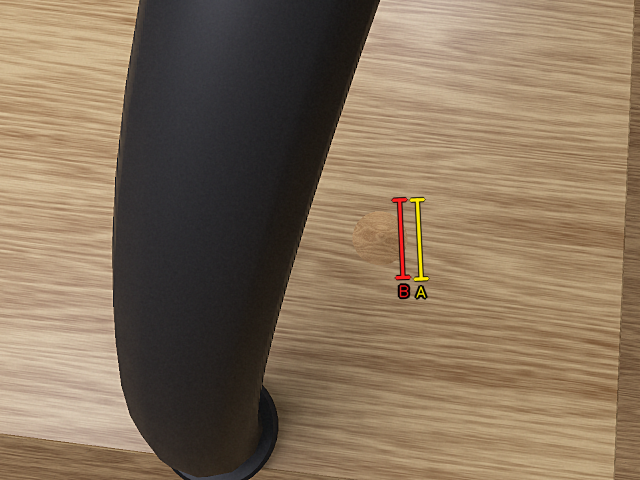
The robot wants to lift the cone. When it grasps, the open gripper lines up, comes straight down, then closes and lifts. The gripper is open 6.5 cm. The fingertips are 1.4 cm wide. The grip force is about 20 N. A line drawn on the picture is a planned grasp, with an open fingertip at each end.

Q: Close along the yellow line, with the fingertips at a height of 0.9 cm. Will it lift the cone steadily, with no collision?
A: No.

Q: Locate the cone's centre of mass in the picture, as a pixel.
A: [380, 237]
